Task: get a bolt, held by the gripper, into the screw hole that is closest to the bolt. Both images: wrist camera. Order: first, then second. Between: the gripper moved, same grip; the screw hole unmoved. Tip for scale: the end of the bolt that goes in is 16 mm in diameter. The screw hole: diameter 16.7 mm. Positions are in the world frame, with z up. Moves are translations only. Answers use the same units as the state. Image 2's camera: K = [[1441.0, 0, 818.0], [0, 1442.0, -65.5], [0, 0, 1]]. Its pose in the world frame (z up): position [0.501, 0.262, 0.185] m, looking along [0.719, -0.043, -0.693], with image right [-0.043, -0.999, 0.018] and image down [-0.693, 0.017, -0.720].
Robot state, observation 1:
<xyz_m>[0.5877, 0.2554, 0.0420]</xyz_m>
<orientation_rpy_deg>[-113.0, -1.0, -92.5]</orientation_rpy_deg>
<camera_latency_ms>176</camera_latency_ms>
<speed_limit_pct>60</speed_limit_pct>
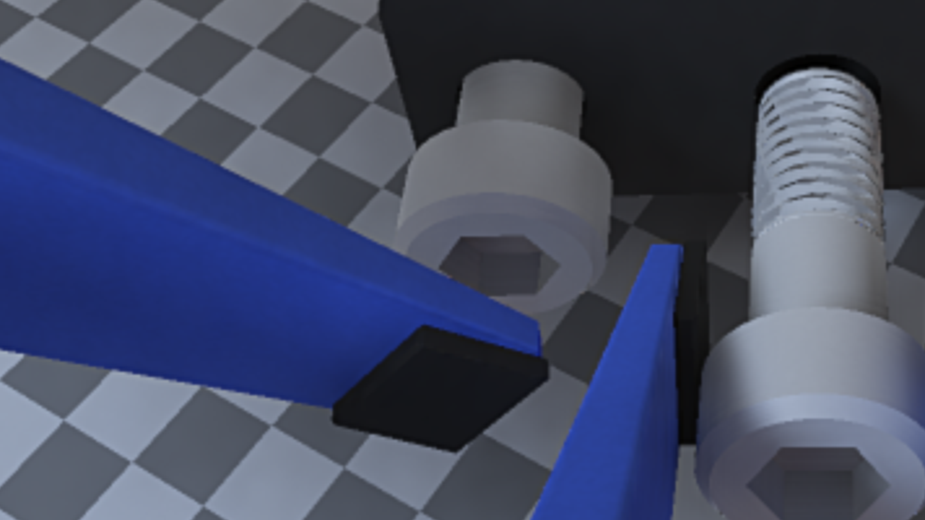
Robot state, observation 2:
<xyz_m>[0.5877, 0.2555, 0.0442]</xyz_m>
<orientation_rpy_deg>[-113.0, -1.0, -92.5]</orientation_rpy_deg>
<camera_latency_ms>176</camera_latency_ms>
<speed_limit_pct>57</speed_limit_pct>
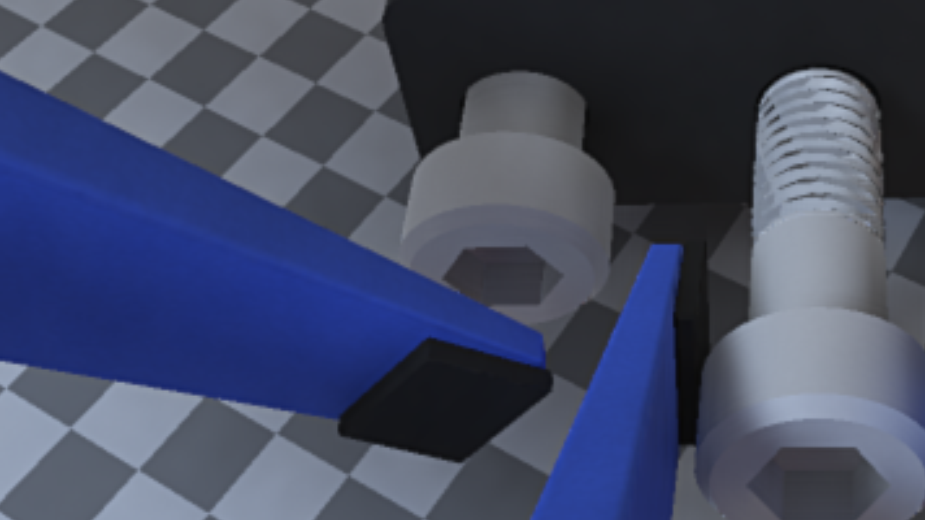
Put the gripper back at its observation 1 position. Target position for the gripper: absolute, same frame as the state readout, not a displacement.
[0.5877, 0.2554, 0.0420]
